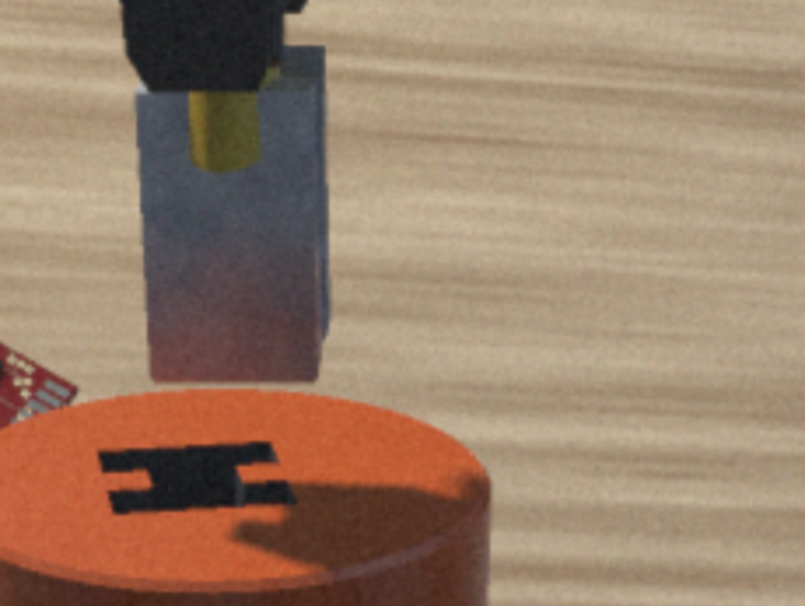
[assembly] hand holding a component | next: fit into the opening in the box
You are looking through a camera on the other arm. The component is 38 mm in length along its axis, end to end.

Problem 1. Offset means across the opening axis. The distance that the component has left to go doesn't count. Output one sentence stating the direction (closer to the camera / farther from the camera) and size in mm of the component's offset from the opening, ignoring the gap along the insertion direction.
The component is 1.8 mm closer to the camera.
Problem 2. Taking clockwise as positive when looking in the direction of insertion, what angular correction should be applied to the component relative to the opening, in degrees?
-14°
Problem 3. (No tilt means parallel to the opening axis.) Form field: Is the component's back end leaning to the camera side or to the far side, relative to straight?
The back end leans 3° to the camera side.
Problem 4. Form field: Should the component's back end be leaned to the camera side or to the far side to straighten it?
The back end should be leaned 3° to the far side.
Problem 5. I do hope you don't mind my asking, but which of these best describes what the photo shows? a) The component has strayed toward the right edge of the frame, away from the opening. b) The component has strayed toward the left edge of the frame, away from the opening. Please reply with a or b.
a
